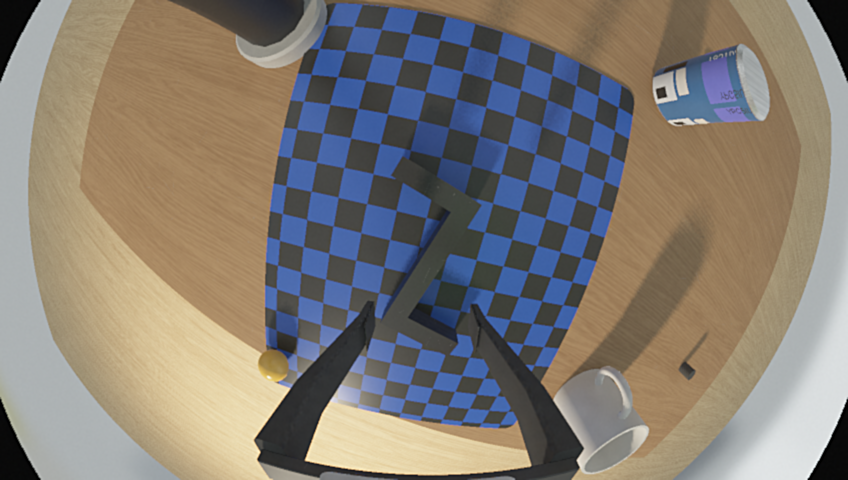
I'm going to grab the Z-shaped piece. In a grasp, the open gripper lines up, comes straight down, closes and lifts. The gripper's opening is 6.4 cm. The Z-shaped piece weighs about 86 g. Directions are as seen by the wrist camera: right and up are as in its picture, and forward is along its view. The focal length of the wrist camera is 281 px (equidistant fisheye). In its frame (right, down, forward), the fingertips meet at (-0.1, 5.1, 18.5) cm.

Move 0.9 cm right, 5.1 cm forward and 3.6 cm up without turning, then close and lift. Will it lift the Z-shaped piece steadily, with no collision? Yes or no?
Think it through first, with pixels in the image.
Open fingertips: (395, 257) and (471, 258)
Their height above the table: 0.6 cm
Way in: clear.
The fingers overlap it by 1.8 cm from their tips.
Width at the pads: 2.9 cm
Once gripped, the pads press on it head-on.
Weight: about 86 g
Center of mass: (427, 263), 0.3 cm horizontally from the middle of where it's gripped
The pads can hold that.
Answer: Yes
